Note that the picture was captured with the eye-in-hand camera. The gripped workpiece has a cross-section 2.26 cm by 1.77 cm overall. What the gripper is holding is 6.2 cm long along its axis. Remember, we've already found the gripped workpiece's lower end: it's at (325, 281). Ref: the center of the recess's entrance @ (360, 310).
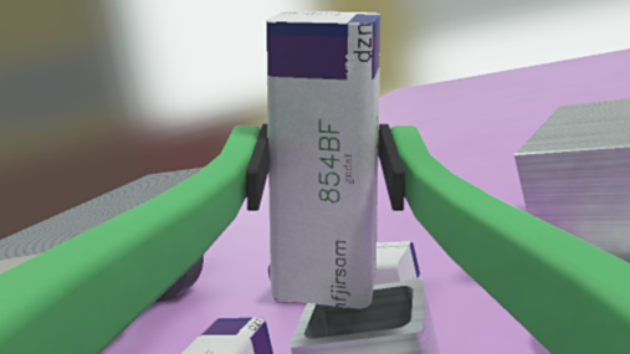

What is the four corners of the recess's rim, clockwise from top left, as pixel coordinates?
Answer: (318, 297), (413, 284), (411, 326), (300, 340)
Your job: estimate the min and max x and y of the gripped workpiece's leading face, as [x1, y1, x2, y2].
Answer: [267, 255, 377, 310]
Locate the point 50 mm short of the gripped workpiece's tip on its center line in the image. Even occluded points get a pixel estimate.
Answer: (325, 70)
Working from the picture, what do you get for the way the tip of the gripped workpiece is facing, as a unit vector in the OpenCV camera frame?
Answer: [0.00, 0.99, 0.17]
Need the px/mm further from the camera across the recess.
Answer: 2.2
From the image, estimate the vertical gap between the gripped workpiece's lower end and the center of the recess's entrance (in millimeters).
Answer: 5.4 mm
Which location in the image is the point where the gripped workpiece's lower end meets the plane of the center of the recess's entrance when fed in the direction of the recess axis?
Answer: (330, 303)
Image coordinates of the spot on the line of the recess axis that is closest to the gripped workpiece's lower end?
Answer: (355, 286)
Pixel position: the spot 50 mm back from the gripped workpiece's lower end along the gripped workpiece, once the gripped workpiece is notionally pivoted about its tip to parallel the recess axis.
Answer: (277, 70)
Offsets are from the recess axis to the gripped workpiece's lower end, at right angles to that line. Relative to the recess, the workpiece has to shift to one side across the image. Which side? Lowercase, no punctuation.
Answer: right
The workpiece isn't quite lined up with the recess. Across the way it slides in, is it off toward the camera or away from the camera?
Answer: away
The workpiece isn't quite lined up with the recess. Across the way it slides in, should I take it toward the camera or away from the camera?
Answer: toward
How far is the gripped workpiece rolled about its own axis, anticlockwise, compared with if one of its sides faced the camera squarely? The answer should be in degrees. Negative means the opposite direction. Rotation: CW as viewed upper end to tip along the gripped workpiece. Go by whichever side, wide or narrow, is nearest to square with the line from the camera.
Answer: -10
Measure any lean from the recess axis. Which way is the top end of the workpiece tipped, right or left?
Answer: It's tipped right.
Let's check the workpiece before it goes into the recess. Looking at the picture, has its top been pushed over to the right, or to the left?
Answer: Right
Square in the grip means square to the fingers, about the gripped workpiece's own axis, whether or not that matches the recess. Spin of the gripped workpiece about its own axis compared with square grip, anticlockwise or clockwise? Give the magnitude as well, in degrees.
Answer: clockwise, 10 deg
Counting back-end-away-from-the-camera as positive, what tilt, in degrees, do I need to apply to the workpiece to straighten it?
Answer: 11 degrees
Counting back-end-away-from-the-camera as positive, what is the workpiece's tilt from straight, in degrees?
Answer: -11 degrees
